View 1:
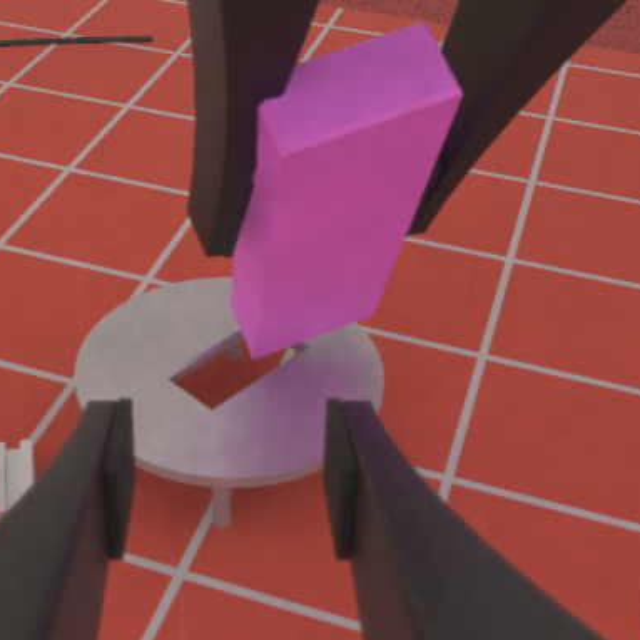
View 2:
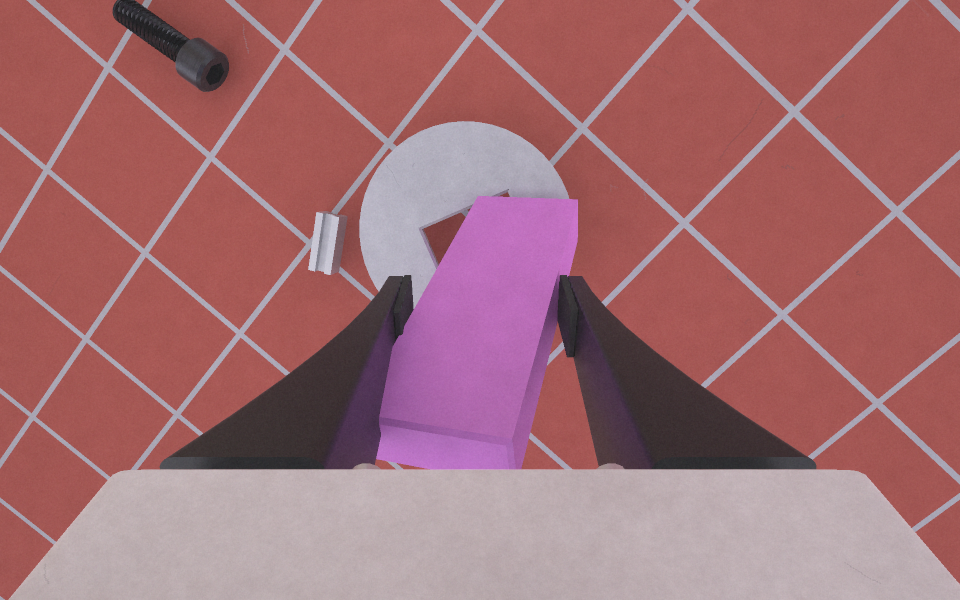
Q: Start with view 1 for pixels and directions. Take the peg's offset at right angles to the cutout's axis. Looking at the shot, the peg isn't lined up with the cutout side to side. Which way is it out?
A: Right
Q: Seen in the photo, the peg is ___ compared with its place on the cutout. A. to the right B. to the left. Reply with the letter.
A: A
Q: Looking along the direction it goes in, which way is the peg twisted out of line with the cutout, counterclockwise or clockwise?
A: It's twisted 22° clockwise out of line.
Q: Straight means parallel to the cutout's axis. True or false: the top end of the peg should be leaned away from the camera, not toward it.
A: True
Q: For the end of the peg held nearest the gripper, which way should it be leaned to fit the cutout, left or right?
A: left
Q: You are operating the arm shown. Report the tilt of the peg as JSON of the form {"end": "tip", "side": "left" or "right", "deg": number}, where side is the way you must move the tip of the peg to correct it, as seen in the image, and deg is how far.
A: {"end": "tip", "side": "right", "deg": 2}
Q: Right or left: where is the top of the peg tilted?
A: right
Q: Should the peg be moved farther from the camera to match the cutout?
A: No
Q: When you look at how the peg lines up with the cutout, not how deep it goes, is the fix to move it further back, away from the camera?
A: No
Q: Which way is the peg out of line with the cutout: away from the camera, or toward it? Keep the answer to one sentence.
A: It is out of line away from the camera.
